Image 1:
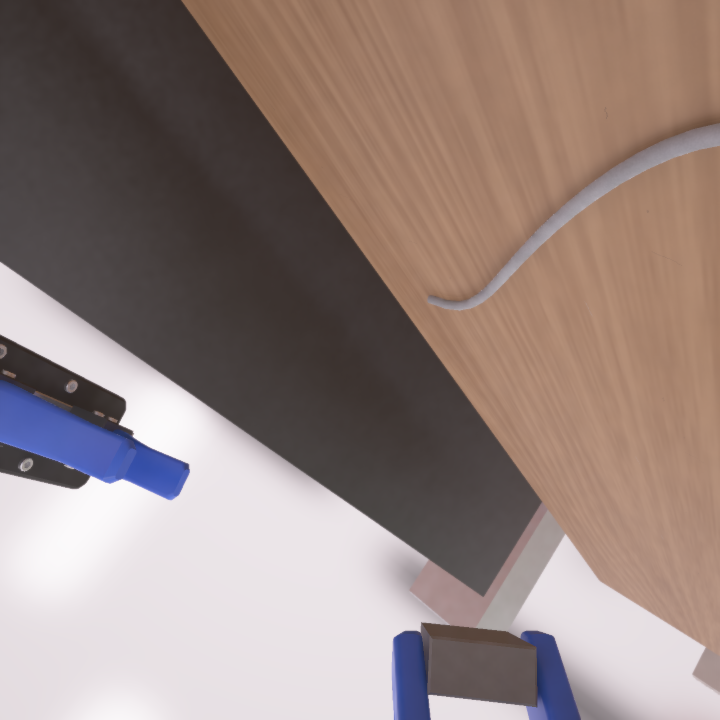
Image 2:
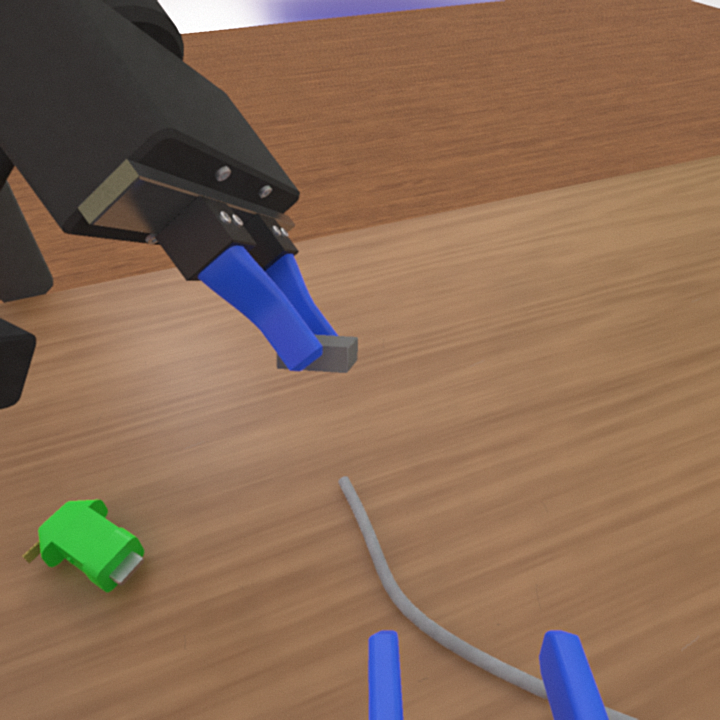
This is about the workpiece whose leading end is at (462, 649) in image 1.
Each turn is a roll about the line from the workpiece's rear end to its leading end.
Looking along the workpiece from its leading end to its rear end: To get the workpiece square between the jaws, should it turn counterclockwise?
No

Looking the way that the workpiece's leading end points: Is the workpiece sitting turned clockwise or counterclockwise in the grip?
Clockwise

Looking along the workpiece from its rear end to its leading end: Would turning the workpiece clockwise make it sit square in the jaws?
No

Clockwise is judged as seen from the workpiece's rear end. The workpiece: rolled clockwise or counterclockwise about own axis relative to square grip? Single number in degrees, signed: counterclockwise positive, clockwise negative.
-5
